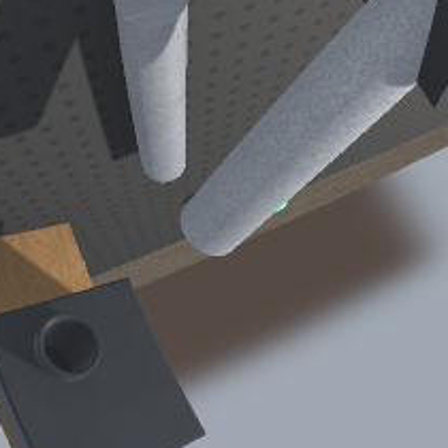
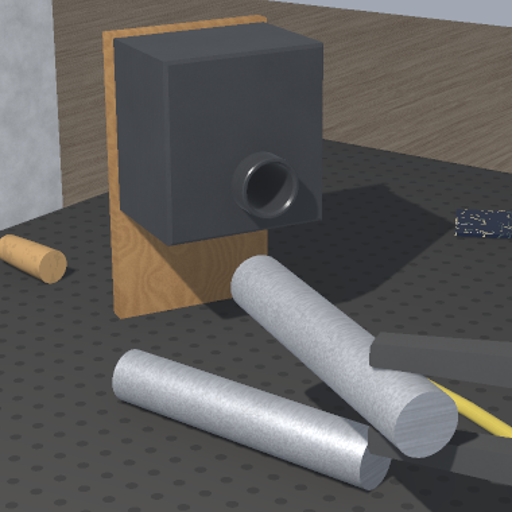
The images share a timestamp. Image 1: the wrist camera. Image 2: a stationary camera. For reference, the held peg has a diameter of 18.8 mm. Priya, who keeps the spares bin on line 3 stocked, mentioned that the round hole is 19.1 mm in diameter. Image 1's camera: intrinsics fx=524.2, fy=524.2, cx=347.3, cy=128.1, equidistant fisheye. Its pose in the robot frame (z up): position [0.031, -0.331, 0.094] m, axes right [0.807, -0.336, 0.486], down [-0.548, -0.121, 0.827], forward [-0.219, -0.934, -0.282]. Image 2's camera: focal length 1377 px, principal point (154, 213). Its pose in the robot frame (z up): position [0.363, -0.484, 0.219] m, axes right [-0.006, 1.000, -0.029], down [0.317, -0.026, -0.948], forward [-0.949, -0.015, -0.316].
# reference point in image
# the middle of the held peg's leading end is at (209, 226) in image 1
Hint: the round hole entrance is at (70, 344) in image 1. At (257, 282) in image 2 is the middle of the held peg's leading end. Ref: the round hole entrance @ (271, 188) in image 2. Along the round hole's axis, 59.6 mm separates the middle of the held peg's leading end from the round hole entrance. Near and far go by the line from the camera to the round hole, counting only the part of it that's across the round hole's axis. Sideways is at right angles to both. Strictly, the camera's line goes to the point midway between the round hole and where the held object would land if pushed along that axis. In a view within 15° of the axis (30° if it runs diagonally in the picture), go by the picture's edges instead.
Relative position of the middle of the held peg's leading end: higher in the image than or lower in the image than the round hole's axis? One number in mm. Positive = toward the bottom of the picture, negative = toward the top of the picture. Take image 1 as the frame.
-29.6
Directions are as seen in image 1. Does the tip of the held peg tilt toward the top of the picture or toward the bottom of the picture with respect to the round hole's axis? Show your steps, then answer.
Tip at (209, 226)
50 mm back along its center line: (308, 127)
If it were straight, that would be at (305, 132)
The difference has a component of 6.6 px toward the top of the picture
At about 3.17 px/mm, that's 6.6 / 3.17 = 2.1 mm
Its tail end leans asin(2.1 / 50) = 2° that way, so its tip points toward the bottom of the picture
=> down
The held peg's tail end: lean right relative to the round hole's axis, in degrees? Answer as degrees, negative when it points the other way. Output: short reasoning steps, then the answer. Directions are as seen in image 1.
Tip at (209, 226)
50 mm back along its center line: (308, 127)
If it were straight, that would be at (305, 132)
The difference has a component of 2.3 px right
At about 4.06 px/mm, that's 2.3 / 4.06 = 0.6 mm
Its tail end leans asin(0.6 / 50) = 1° that way, so its tip points left
=> 1
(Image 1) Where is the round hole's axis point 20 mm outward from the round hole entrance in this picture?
(81, 330)
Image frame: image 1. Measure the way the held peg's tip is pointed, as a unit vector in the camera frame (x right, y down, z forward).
[-0.62, 0.58, 0.53]
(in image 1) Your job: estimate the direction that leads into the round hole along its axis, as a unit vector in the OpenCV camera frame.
[-0.61, 0.55, 0.57]
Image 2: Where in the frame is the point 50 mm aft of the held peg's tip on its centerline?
(330, 344)
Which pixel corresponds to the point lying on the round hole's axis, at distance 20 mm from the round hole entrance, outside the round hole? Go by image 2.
(297, 203)
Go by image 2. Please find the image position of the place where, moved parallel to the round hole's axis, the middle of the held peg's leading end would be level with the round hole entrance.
(182, 228)
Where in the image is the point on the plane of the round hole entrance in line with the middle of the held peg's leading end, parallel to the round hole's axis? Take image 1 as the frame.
(144, 291)
